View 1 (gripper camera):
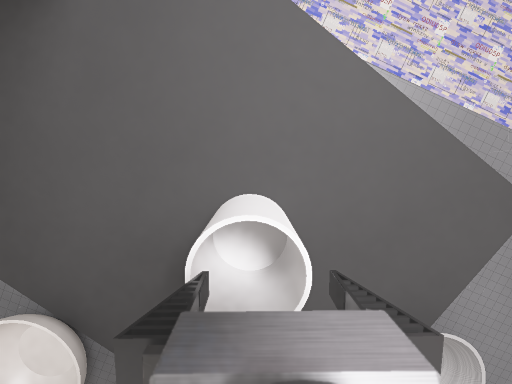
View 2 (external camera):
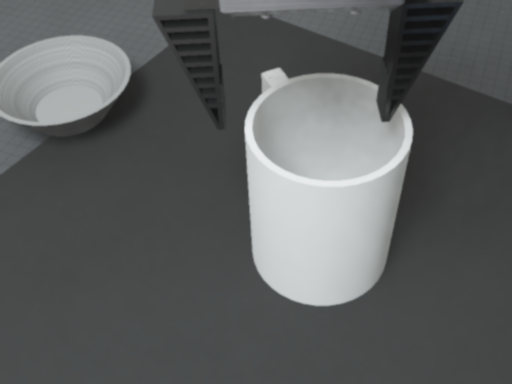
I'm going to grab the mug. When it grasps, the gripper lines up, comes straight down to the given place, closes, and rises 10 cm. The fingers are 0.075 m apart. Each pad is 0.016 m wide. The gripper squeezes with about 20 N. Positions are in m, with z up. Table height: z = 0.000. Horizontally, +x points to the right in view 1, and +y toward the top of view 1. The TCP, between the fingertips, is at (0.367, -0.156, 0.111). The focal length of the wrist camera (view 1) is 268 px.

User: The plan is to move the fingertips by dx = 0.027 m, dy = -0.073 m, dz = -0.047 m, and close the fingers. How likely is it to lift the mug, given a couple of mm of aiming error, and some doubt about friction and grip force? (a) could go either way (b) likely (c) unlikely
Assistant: c
